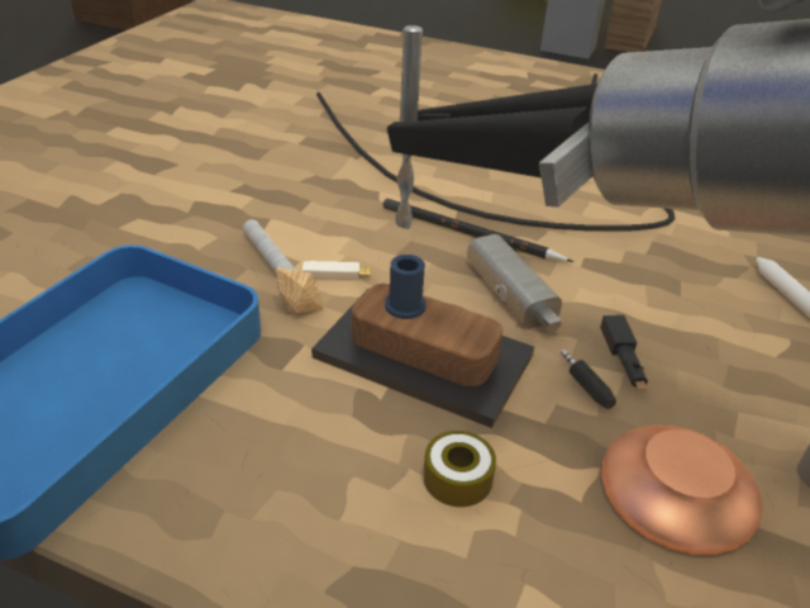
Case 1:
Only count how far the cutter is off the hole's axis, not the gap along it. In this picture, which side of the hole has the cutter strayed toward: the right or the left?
It has strayed toward the left.

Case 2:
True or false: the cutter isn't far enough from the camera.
False

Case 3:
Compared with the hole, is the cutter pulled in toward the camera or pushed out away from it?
Pushed out

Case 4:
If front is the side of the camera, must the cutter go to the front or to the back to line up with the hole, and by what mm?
To the front, 2.4 mm.

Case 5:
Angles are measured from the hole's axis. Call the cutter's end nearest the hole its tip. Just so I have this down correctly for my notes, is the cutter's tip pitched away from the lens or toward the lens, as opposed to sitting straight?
Toward

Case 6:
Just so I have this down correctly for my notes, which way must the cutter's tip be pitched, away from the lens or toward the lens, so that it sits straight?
Away

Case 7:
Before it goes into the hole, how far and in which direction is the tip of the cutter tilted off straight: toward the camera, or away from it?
6.1° toward the camera
